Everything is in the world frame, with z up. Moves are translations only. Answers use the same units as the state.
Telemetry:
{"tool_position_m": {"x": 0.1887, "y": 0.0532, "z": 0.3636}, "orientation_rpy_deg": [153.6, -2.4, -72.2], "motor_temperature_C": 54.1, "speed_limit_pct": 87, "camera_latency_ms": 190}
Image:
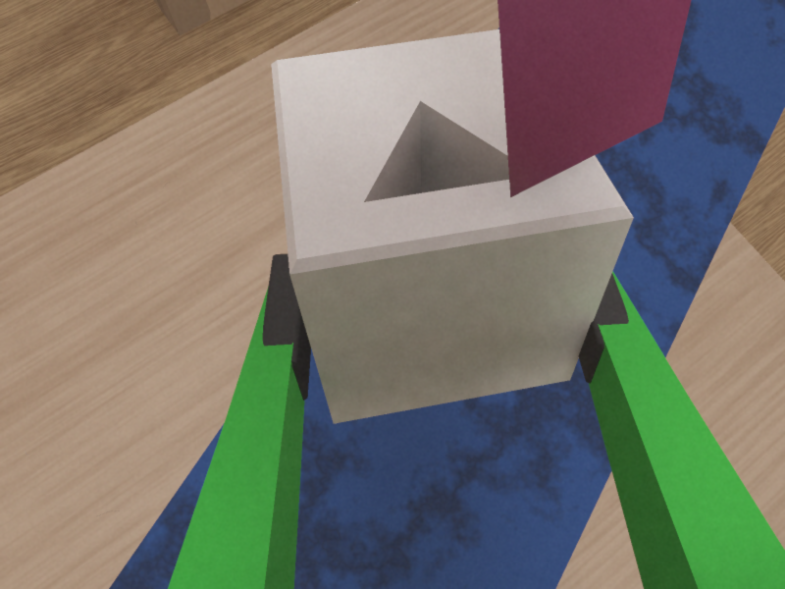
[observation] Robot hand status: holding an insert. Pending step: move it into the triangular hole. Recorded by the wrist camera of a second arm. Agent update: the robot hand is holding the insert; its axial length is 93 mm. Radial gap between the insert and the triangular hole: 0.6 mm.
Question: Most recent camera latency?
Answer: 190 ms

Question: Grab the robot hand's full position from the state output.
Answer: {"x": 0.1887, "y": 0.0532, "z": 0.3636}
